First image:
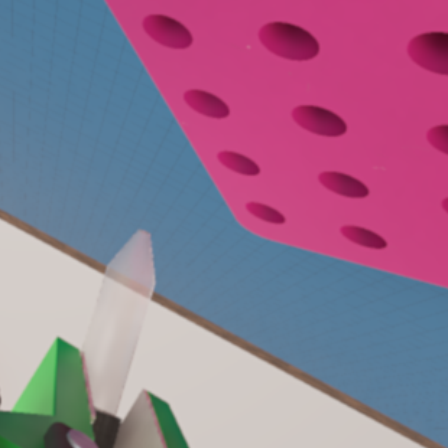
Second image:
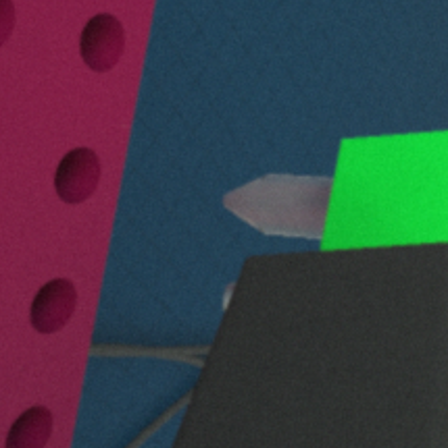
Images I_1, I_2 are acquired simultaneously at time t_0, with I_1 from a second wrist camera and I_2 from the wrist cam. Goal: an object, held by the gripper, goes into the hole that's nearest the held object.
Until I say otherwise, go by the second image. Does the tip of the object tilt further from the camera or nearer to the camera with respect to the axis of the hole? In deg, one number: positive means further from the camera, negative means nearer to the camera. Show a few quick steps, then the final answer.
If it were straight, the object would be seen about 54° from end-on
It's seen about 50° from end-on
Its back end leans 54 - 50 = 4° nearer to the camera, so its tip points further from the camera
=> 4
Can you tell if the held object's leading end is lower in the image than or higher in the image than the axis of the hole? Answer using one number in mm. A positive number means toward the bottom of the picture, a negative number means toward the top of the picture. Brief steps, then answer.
Tip at (228, 200), hole at (78, 175)
Gap along the axis ≈ 30.8 mm
Pushed straight in, it lands at (89, 162)
Its miss has a component of 16.1 px toward the top of the picture
Scale that way ≈ 5.62 px/mm
Offset = 16.1 / 5.62 = 2.9 mm
=> -2.9
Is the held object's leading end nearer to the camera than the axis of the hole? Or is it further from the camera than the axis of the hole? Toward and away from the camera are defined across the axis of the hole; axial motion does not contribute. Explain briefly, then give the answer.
The second image: tip at (228, 200), hole at (78, 175)
The first image: tip at (144, 232), hole at (206, 104)
Let g be the gap along the axis, d the offset away from the second image's camera, and s the offset downward in the second image
s ≈ -2.9 mm
In the second image it looks 23.3 mm out along the axis: 0.72 g + 0.69 d + 0.01 s = 23.3
In the first image it looks -0.4 mm across the axis (right is positive): -0.93 d - 0.37 s = -0.4
Solving: g = 30.9 mm, d = 1.6 mm
=> further
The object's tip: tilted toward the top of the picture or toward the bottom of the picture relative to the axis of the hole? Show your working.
Tip at (228, 200)
10 mm back along its center line: (276, 204)
If it were straight, that would be at (277, 214)
The difference has a component of 9.3 px toward the top of the picture
At about 6.12 px/mm, that's 9.3 / 6.12 = 1.5 mm
Its back end leans asin(1.5 / 10) = 9° that way, so its tip points toward the bottom of the picture
=> down
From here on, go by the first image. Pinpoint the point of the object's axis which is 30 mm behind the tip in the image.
(97, 383)
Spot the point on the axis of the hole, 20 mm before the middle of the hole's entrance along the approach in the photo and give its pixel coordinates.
(169, 182)
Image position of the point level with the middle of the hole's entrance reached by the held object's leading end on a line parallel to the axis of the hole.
(201, 109)
